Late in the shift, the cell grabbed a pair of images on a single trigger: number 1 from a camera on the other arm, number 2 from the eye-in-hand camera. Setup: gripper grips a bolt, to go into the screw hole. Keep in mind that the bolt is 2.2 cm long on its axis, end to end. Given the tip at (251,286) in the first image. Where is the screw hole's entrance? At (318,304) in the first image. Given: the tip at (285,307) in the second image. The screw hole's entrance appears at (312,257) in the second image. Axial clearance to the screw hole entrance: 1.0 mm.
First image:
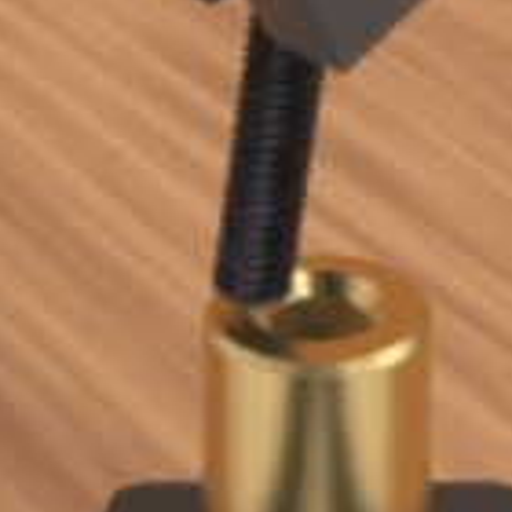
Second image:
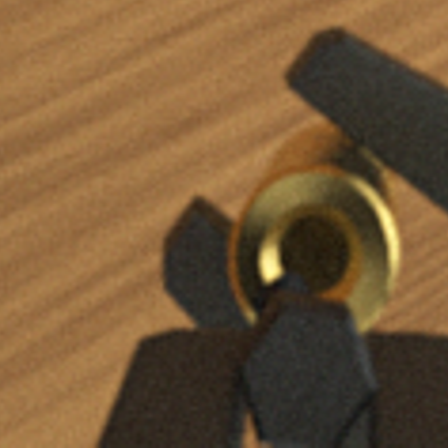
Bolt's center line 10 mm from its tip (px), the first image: (281,83)
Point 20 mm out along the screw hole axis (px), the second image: (289,342)
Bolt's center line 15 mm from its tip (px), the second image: (298,352)
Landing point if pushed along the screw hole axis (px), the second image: (286,303)
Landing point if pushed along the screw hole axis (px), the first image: (251,307)

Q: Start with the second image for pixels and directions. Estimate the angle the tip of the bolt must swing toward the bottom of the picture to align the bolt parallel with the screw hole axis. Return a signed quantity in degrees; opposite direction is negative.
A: -5

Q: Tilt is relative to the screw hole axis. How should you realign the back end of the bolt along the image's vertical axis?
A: Tilt it down

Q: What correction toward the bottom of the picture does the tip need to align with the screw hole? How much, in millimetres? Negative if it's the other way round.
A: -2.7

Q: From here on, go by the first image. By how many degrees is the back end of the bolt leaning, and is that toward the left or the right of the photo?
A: 8°, toward the right.

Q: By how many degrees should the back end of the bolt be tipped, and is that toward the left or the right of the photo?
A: 8°, toward the left.

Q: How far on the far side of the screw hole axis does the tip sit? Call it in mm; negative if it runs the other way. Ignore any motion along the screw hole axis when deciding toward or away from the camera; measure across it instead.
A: -0.1
